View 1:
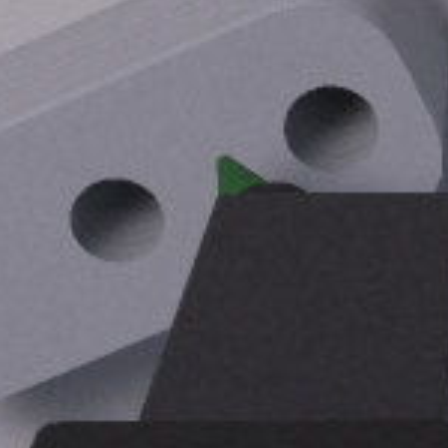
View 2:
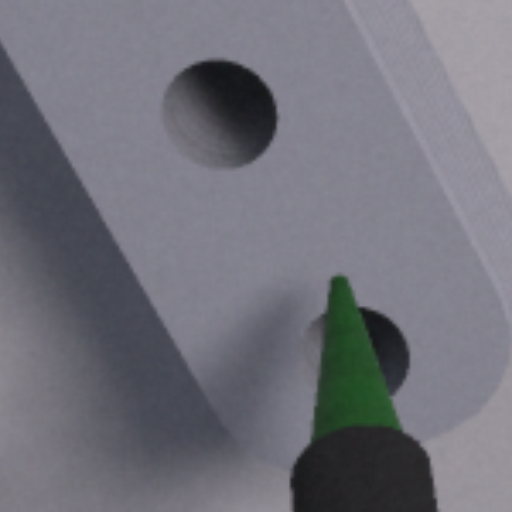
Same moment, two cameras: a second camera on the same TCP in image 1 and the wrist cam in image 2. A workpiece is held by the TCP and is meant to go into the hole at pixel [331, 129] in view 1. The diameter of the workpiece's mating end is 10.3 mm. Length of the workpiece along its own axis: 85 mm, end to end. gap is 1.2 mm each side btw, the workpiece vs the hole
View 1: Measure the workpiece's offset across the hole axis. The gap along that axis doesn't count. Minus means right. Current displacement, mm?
12.5 mm
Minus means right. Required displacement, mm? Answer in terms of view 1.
-12.5 mm
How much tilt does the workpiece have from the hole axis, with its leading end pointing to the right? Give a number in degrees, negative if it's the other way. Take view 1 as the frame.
-14
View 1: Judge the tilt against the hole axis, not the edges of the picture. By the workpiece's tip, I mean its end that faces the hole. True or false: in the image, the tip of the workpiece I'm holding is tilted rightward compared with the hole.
False
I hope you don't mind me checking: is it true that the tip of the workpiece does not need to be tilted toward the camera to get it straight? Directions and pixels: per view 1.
No
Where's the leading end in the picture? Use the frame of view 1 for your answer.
[224, 162]
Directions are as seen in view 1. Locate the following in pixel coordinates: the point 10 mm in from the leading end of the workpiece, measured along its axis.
[237, 185]
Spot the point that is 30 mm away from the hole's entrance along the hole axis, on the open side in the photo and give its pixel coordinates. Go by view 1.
[309, 245]
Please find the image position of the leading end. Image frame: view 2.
[339, 282]
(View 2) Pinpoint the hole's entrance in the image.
[354, 358]
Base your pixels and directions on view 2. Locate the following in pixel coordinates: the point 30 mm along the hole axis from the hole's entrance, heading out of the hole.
[318, 474]
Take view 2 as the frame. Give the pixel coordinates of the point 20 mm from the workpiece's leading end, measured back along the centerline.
[353, 405]
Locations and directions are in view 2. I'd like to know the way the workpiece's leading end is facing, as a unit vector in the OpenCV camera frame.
[-0.20, -0.56, 0.80]
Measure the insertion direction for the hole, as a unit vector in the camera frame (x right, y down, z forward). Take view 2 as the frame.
[-0.02, -0.30, 0.95]
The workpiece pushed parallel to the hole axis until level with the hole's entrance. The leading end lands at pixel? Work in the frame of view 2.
[349, 252]
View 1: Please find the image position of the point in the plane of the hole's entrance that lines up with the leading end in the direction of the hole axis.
[234, 128]
